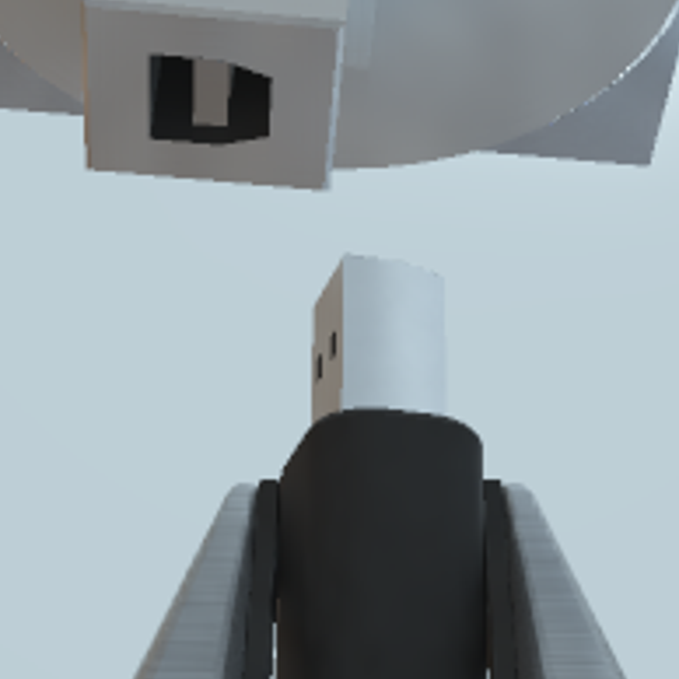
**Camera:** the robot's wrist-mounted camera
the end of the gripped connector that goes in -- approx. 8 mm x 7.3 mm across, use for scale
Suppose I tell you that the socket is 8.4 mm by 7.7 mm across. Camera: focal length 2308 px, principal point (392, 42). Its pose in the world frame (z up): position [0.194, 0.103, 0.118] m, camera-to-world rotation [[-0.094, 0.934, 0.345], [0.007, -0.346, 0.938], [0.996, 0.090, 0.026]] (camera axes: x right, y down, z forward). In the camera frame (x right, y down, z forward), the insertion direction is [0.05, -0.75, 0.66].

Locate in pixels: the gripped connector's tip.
(380, 285)
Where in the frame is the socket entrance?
(209, 102)
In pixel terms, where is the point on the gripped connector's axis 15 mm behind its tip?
(379, 495)
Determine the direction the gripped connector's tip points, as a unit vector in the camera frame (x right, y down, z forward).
[0.00, -0.84, 0.54]
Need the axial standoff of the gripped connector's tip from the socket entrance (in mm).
2.1 mm
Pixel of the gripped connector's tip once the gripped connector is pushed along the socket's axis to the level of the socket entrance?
(382, 260)
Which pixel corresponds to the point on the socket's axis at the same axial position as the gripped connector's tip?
(206, 128)
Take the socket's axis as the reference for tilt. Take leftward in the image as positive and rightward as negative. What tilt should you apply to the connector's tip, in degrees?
-4°
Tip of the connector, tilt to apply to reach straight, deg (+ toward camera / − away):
-8°
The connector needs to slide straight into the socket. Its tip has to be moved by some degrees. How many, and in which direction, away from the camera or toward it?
8 degrees, away from the camera.
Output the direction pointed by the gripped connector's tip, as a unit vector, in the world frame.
[-0.60, 0.80, -0.06]
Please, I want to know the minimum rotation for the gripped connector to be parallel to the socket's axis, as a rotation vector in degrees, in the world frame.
[3, 2, -9]
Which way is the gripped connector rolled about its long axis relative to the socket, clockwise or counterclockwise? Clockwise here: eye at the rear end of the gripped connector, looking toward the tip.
Clockwise
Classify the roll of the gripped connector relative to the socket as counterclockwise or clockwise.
Clockwise
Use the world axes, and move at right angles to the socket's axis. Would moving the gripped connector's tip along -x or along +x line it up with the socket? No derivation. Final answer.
-x
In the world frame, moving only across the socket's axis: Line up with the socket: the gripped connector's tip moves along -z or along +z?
-z
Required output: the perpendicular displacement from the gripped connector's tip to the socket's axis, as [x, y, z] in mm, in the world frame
[-13.3, -7.2, -12.1]
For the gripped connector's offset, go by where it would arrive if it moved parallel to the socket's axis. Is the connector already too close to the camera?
No
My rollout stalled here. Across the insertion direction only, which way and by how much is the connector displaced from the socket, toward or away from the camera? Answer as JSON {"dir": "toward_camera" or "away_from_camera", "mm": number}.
{"dir": "away_from_camera", "mm": 15.0}
